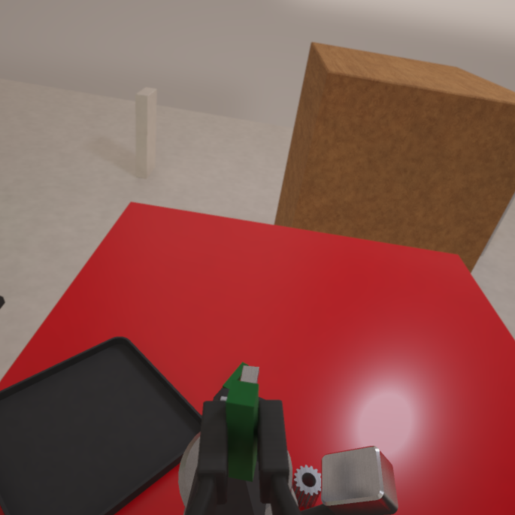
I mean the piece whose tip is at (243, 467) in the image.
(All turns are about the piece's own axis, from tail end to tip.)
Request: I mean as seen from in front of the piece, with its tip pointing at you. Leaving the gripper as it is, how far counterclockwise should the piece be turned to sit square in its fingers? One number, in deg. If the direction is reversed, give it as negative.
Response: -12

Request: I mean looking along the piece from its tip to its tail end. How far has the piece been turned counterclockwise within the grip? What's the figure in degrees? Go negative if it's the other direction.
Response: 12

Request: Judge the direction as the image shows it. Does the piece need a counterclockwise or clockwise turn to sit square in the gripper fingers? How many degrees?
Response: counterclockwise, 12°
